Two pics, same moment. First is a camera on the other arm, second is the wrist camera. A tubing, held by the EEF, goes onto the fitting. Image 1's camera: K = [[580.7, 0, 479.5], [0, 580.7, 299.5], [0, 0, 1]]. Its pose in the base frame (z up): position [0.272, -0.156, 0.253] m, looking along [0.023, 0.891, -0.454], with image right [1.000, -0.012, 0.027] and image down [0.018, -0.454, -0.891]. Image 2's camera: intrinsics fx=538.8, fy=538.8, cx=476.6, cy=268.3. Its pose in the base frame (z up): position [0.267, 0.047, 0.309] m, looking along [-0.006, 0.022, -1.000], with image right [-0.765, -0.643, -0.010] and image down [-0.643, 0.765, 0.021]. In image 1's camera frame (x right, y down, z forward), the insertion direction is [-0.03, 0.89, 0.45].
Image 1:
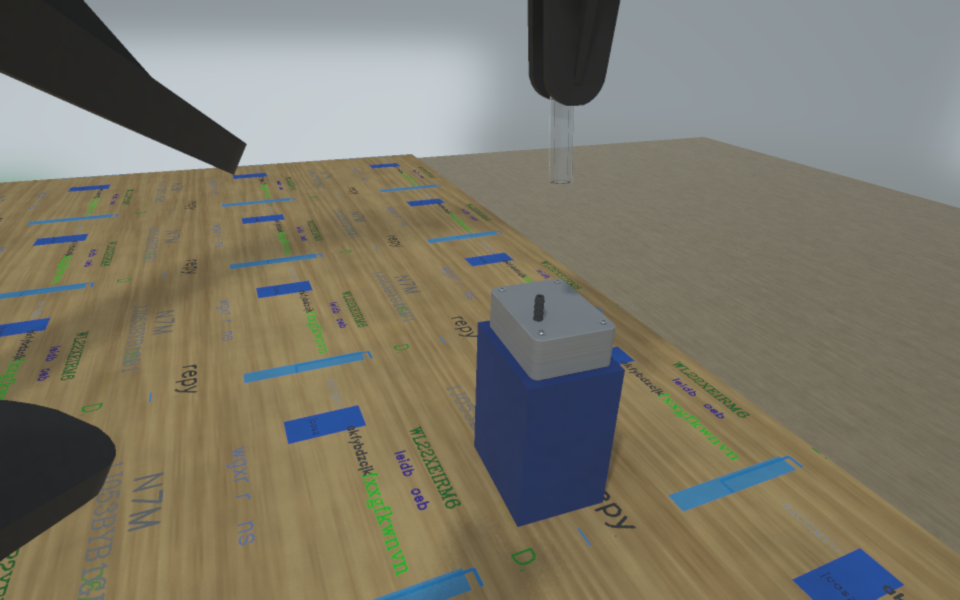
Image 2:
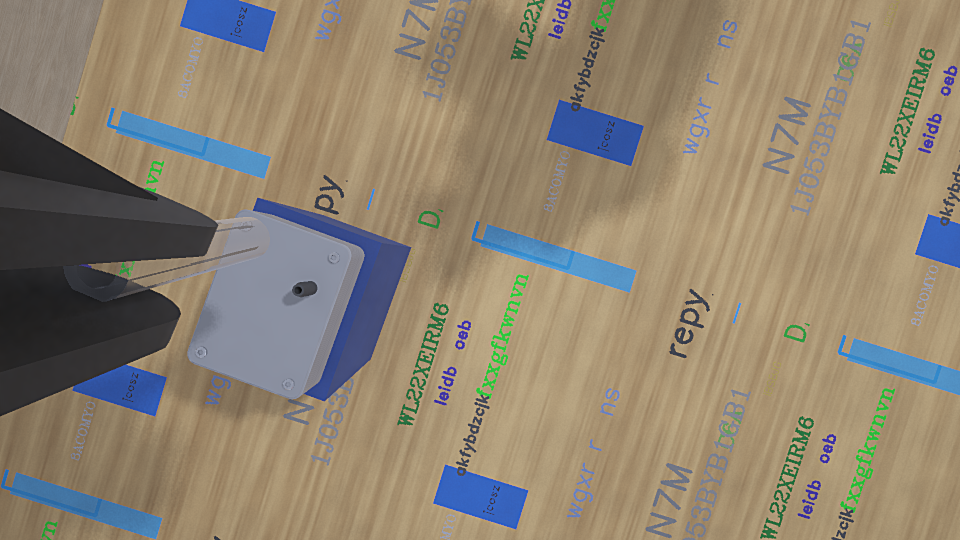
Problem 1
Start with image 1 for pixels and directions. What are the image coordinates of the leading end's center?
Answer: (560, 182)
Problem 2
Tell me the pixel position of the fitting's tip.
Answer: (540, 296)
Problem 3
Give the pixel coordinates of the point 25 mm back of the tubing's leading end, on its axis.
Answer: (561, 118)
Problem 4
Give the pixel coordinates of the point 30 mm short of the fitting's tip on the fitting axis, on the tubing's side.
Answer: (544, 238)
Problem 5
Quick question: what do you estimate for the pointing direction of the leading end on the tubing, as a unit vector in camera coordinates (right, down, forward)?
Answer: [0.03, 0.94, 0.34]
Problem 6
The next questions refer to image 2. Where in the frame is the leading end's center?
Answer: (249, 237)
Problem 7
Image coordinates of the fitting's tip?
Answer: (298, 290)
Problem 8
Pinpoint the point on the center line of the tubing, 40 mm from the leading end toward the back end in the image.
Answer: (126, 262)
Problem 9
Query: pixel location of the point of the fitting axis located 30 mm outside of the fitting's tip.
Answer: (261, 296)
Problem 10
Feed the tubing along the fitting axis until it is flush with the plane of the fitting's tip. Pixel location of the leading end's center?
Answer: (328, 244)
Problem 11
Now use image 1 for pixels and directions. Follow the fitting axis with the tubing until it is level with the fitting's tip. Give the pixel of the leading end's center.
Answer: (548, 314)
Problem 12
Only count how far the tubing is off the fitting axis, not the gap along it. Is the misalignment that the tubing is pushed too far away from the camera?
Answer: No
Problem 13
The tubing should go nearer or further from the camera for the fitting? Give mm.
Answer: Further, 18.0 mm.
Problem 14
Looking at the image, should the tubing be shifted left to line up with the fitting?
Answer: Yes
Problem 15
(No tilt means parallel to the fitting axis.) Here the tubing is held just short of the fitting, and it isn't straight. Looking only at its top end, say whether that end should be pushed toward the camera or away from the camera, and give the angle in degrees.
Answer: Toward the camera, 6°
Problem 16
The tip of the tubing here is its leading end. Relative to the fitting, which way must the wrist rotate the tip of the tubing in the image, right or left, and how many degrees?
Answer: Left, 4 degrees
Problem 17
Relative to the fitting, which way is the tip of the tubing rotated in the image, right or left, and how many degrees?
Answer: Right, 4 degrees
